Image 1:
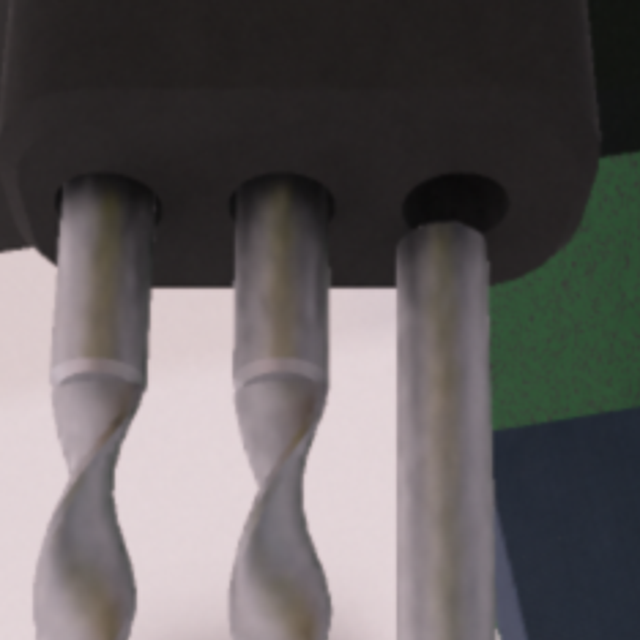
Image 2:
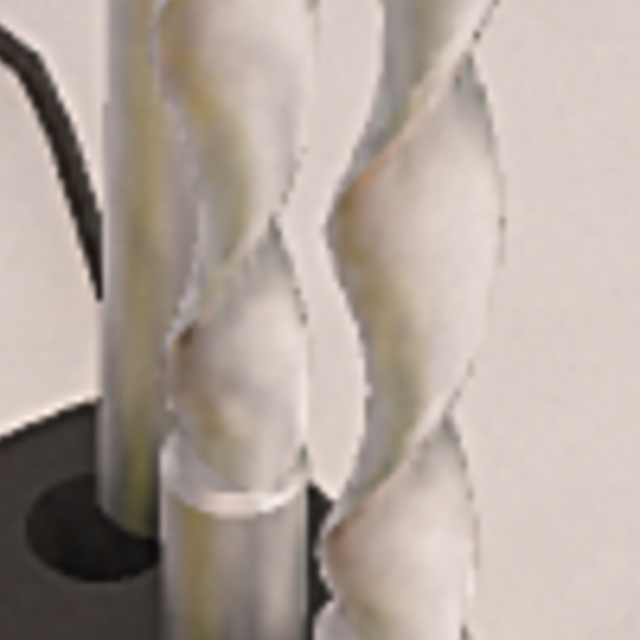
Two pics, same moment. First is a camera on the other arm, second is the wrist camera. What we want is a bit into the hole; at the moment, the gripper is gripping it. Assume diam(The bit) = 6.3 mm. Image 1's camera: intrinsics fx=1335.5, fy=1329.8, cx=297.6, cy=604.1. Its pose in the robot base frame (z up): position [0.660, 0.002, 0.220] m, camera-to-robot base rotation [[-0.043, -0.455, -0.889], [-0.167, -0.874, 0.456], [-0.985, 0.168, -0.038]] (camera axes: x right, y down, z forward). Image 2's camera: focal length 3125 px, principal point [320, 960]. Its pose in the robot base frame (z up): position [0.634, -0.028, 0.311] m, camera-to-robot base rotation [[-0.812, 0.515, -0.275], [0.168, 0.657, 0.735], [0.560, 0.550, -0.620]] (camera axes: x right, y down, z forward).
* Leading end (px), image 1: [441, 241]
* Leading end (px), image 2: [164, 502]
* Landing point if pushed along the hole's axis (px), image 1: [441, 234]
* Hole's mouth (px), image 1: [455, 207]
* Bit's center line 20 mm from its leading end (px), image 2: [177, 163]
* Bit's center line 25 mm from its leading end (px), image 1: [445, 573]
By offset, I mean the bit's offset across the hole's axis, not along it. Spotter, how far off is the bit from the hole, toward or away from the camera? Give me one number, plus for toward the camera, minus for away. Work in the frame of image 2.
-0.9 mm
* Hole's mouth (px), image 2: [102, 526]
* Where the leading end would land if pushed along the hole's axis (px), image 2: [164, 511]
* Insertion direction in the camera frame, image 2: [-0.02, 0.61, 0.80]
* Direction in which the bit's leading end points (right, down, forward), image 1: [0.02, -0.95, 0.32]
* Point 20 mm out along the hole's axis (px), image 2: [86, 191]
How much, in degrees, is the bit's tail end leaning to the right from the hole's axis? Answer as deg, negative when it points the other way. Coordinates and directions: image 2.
3
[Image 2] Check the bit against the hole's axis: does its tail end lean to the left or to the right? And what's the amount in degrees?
Right, 3°
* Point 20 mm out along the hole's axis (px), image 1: [468, 467]
